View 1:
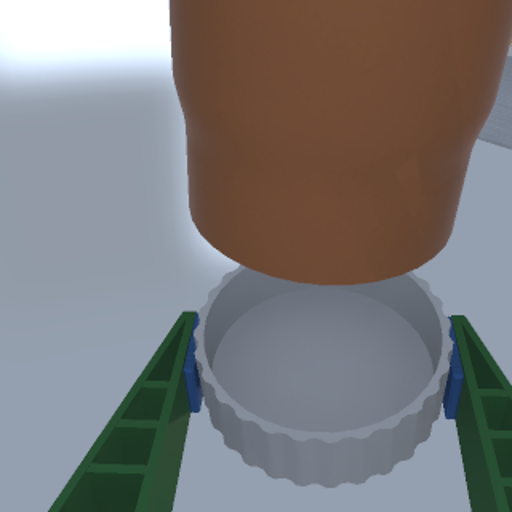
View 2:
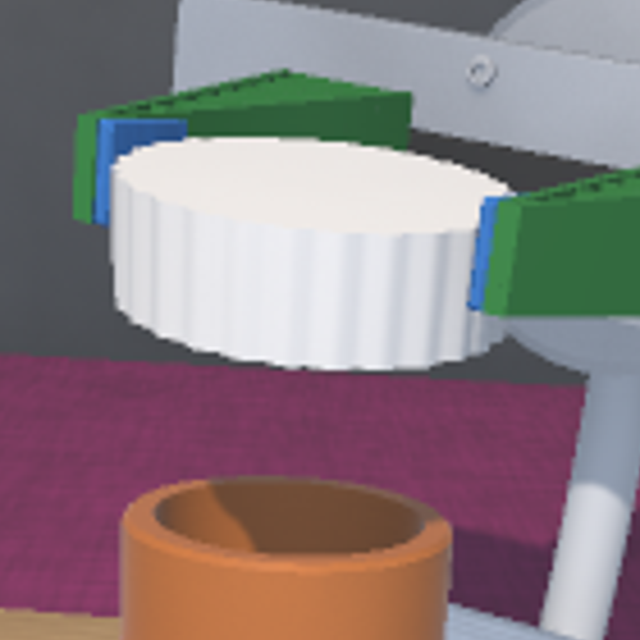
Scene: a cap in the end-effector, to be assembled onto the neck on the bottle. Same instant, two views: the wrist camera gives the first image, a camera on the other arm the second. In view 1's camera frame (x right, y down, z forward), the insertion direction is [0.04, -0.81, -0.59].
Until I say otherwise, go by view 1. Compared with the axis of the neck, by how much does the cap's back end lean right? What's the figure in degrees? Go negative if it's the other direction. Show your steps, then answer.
Leading end at (321, 327)
10 mm back along its center line: (321, 360)
If it were straight, that would be at (317, 364)
The difference has a component of 3.7 px right
At about 5.09 px/mm, that's 3.7 / 5.09 = 0.7 mm
Its back end leans asin(0.7 / 10) = 4° that way, so its leading end points left
So: 4

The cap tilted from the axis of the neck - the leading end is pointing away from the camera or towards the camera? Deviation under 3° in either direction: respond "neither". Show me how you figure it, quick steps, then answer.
Leading end at (321, 327)
10 mm back along its center line: (321, 360)
If it were straight, that would be at (317, 364)
The difference has a component of 4.6 px away from the camera
At about 3.7 px/mm, that's 4.6 / 3.7 = 1.2 mm
Its back end leans asin(1.2 / 10) = 7° that way, so its leading end points towards the camera
So: towards

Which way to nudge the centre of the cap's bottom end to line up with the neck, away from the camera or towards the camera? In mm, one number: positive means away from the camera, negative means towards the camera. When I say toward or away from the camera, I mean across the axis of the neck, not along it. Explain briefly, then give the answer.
View 1: leading end at (321, 327), neck at (320, 205)
View 2: leading end at (314, 305), neck at (290, 515)
Let g be the gap along the axis, d the offset away from view 1's camera, and s the offset to the right in view 1
s ≈ 2.4 mm
In view 1 it looks 22.8 mm out along the axis: 0.84 g - 0.54 d + 0.01 s = 22.8
In view 2 it looks 2.0 mm across the axis (right is positive): -0.43 d + 0.9 s = 2.0
Solving: g = 27.4 mm, d = 0.4 mm
So: -0.4
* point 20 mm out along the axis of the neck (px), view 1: (311, 298)
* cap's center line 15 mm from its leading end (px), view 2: (321, 181)
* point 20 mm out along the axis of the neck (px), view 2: (296, 362)
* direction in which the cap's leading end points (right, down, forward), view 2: [-0.11, 0.88, 0.47]
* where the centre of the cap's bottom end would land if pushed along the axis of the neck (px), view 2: (305, 520)
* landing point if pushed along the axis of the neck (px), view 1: (335, 205)
